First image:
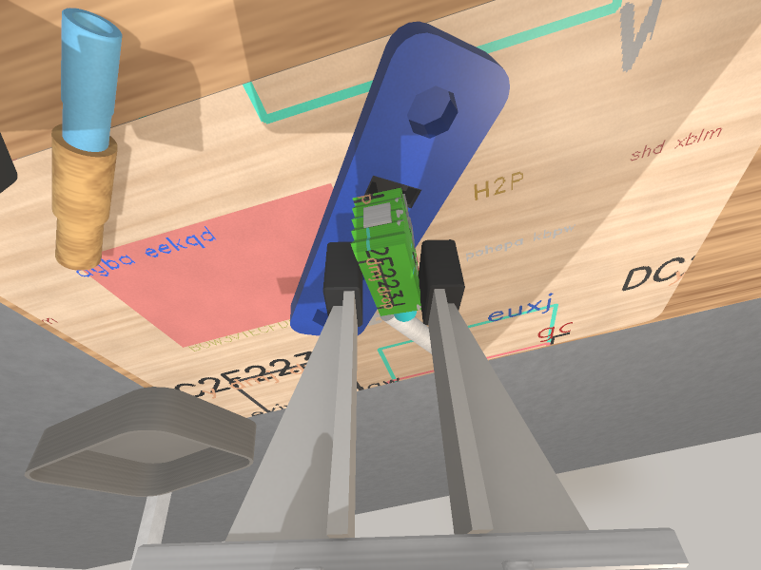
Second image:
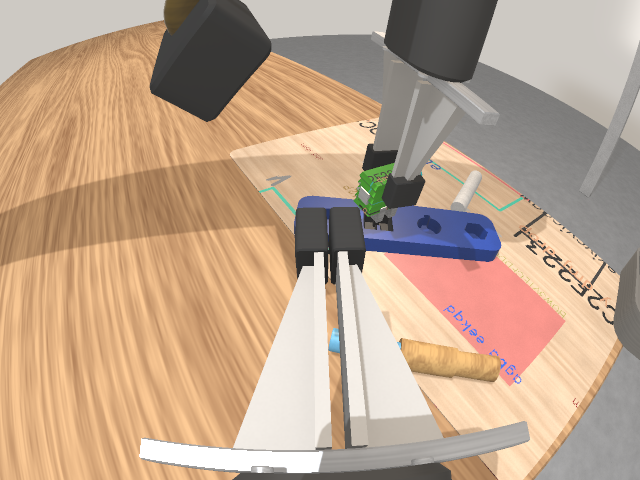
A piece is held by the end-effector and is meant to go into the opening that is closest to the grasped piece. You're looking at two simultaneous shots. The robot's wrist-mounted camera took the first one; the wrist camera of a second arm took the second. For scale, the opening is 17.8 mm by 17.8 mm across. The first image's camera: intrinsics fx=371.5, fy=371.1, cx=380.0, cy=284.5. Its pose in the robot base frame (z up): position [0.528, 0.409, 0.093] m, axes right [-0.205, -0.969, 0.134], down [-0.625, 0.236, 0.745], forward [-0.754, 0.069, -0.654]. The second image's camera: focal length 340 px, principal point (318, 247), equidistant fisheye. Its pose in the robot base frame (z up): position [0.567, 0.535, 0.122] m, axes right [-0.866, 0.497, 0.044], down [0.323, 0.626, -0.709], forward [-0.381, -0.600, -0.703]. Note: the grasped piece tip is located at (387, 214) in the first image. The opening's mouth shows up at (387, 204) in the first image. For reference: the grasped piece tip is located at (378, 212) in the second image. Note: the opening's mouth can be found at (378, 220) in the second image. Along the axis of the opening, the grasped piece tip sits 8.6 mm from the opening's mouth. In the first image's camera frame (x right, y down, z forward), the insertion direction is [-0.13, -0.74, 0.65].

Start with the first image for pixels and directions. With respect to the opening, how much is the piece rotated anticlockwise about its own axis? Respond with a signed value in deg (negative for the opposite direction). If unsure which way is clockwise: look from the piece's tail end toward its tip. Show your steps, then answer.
Across its tip, its midline runs from (367, 218) to (407, 210)
Matched to the opening, that would run from (368, 208) to (405, 220)
So it's rolled about 36° anticlockwise
So: +36

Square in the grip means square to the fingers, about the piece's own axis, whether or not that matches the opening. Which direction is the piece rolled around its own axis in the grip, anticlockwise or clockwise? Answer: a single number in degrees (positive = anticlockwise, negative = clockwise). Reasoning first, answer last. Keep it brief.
Across its tip, its midline runs from (367, 218) to (407, 210)
Square in the fingers, that would run from (366, 214) to (408, 214)
So it's rolled about 13° anticlockwise
So: +13

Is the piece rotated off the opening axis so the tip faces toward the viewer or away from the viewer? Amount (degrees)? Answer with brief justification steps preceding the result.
Tip at (387, 214)
30 mm back along its center line: (391, 278)
If it were straight, that would be at (401, 275)
The difference has a component of 0.6 px away from the viewer
At about 2.17 px/mm, that's 0.6 / 2.17 = 0.3 mm
Its tail end leans asin(0.3 / 30) = 1° that way, so its tip points toward the viewer
So: 1 degree toward

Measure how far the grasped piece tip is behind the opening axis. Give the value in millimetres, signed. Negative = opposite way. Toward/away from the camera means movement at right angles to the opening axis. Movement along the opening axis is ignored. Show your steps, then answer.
The first image: tip at (387, 214), opening at (387, 204)
The second image: tip at (378, 212), opening at (378, 220)
Let g be the gap along the axis, d the offset away from the first image's camera, and s the offset to the right in the first image
s ≈ -0.9 mm
In the first image it looks 3.5 mm out along the axis: 0.61 g + 0.79 d = 3.5
In the second image it looks -1.0 mm across the axis (right is positive): 0.71 d - 0.7 s = -1.0
Solving: g = 8.7 mm, d = -2.3 mm
So: -2.3

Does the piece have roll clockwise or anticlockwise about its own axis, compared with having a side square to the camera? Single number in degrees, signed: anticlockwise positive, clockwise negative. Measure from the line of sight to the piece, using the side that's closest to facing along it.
+10

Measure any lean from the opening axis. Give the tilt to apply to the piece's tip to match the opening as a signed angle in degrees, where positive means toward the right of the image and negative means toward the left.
-6°

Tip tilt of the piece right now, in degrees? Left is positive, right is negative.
-6°

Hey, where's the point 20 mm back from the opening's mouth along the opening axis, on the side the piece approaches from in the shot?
(395, 239)

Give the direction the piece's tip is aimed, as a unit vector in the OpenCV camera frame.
[-0.03, -0.77, 0.64]

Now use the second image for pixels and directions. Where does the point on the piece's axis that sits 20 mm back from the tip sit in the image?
(385, 188)

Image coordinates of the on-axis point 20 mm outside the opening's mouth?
(383, 196)

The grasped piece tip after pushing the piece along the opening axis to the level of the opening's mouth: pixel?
(376, 222)

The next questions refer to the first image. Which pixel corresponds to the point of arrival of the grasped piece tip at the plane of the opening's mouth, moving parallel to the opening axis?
(383, 200)

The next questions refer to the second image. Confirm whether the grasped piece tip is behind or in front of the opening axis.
in front

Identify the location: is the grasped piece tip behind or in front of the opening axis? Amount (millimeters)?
2.2 mm in front

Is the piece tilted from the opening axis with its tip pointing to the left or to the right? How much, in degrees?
5 degrees left

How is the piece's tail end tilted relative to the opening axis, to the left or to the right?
right
